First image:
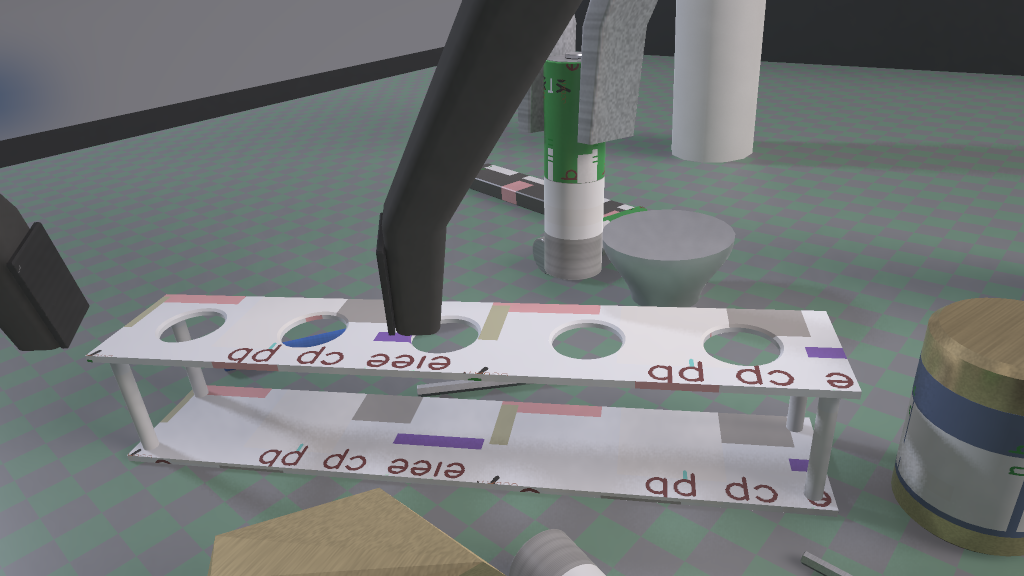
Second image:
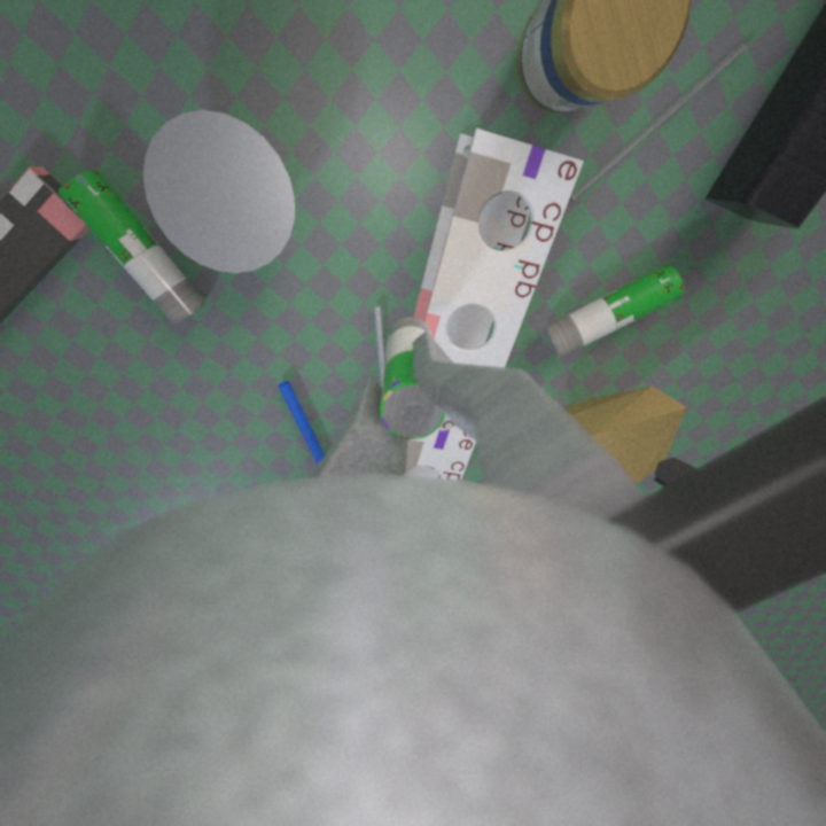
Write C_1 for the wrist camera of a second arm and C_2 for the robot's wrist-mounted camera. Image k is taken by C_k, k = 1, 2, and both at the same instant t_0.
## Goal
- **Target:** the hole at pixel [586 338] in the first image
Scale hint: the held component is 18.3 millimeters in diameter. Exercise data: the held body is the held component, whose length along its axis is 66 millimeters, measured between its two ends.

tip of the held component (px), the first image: x=572, y=269
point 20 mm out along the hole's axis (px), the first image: x=585, y=277
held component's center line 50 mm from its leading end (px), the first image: x=575, y=111
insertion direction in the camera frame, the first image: [0.07, 0.89, 0.45]
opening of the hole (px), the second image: x=471, y=328
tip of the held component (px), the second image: x=409, y=338
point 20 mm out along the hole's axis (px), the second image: x=479, y=346
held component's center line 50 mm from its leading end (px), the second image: x=411, y=389
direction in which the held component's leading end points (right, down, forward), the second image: [-0.02, -0.47, 0.88]
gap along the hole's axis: 9.9 mm
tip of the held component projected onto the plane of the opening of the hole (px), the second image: x=408, y=330
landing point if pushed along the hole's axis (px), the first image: x=573, y=296
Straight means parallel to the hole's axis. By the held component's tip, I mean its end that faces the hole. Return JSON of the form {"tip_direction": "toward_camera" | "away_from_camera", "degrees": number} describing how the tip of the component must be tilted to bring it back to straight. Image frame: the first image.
{"tip_direction": "away_from_camera", "degrees": 2}
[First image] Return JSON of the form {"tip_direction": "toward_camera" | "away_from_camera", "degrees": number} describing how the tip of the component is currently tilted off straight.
{"tip_direction": "toward_camera", "degrees": 2}
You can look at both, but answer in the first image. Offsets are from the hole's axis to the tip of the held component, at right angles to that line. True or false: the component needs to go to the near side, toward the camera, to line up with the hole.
True
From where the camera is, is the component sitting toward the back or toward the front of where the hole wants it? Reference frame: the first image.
back
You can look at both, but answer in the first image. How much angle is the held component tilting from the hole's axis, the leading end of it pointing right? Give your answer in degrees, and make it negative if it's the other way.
-2
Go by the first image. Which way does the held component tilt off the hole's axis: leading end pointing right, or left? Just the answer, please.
left
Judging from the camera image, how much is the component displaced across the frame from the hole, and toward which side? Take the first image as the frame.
3.6 mm toward the left
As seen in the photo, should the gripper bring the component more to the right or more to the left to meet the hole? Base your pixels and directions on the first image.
It should bring it more to the right.
